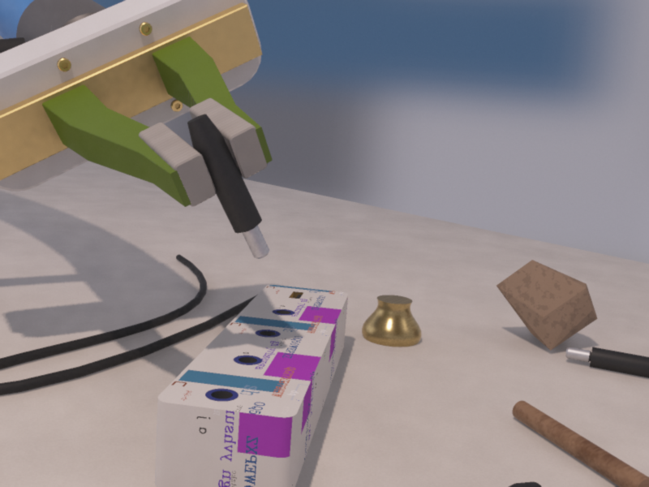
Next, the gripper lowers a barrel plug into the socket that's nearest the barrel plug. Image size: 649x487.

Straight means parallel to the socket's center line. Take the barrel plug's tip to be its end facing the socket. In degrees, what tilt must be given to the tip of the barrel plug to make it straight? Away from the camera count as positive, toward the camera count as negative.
-11°

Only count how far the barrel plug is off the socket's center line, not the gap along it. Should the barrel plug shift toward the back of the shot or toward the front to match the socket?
Toward the front

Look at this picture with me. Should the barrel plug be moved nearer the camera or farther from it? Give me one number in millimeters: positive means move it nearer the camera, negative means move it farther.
+2.4 mm

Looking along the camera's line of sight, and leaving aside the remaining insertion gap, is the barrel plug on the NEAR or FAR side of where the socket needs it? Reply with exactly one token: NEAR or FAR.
FAR

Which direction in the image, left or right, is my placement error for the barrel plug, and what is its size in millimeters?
Right, 2.7 mm

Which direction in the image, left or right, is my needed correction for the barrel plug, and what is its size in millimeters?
Left, 2.7 mm

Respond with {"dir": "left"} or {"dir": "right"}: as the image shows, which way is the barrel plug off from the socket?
{"dir": "right"}

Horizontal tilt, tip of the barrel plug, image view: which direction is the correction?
Left

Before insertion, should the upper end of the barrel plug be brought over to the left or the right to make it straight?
right
